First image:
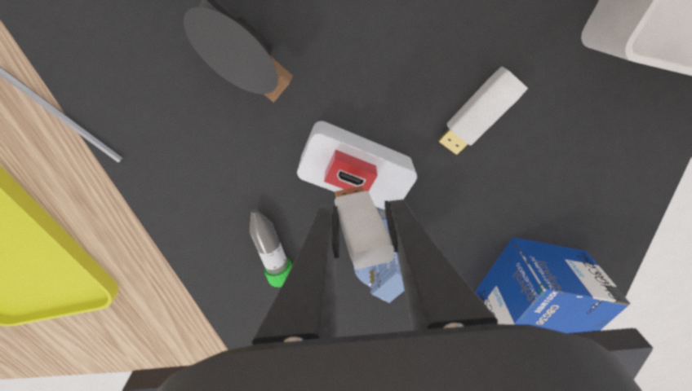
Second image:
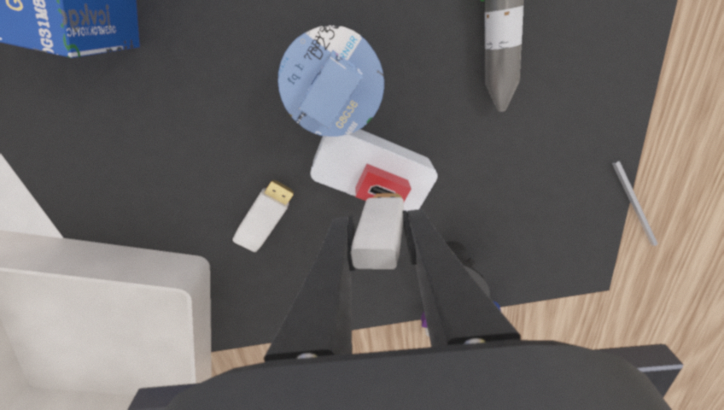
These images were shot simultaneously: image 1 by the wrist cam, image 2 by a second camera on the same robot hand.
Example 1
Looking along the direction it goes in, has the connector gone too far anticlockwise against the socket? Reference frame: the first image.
Yes
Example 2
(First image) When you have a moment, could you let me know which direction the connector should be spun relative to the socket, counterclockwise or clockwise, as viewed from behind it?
Clockwise
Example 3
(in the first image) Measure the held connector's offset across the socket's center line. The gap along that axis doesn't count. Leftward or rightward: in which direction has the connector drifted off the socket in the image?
Leftward
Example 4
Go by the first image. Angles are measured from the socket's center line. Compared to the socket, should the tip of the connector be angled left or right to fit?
Right.
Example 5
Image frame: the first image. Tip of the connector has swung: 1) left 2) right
1
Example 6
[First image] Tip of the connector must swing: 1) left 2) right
2
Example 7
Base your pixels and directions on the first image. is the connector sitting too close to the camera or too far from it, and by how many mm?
too far from the camera, 2.1 mm
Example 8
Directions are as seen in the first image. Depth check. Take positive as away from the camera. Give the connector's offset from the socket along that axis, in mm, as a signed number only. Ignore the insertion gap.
+2.1
